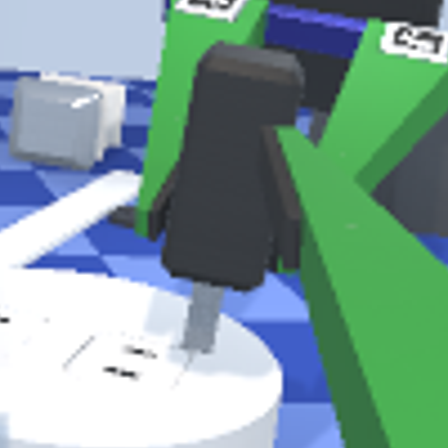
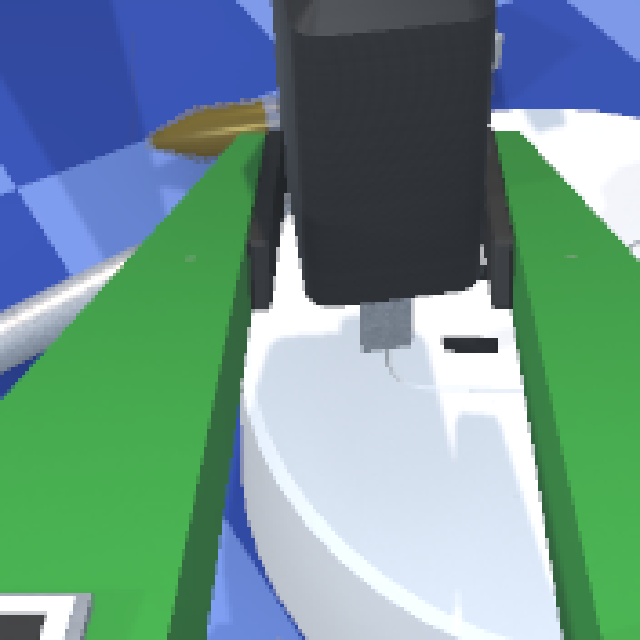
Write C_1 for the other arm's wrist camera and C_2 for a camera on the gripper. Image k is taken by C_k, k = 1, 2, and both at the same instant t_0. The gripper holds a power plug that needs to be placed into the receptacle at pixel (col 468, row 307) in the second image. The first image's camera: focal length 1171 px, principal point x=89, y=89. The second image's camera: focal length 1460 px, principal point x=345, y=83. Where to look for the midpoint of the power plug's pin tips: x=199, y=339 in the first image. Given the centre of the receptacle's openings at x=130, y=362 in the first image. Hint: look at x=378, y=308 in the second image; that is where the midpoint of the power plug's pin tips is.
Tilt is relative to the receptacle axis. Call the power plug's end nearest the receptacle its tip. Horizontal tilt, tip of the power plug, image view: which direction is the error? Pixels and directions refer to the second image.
Right

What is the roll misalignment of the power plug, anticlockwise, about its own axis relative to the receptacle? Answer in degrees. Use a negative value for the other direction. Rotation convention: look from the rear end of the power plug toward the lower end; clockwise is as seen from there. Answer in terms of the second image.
9

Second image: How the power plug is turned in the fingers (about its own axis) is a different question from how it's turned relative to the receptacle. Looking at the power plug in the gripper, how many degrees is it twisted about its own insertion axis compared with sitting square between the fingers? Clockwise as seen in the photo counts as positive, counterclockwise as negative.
-9°

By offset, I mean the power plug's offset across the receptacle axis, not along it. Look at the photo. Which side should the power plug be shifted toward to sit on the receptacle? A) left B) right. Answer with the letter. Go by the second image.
B

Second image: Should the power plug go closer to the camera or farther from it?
Farther

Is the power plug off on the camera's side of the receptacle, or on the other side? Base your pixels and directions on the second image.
the camera's side
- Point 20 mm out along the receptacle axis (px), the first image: x=142, y=270
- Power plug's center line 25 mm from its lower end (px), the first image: x=221, y=225
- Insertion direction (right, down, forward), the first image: [-0.11, 0.98, 0.16]
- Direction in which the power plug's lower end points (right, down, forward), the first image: [-0.16, 0.97, 0.18]
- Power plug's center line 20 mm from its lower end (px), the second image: x=377, y=201
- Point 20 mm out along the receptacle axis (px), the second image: x=482, y=204
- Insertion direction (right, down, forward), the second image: [-0.03, 0.75, 0.66]
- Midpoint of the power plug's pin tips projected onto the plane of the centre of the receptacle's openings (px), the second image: x=375, y=337
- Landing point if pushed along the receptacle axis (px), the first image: x=195, y=366
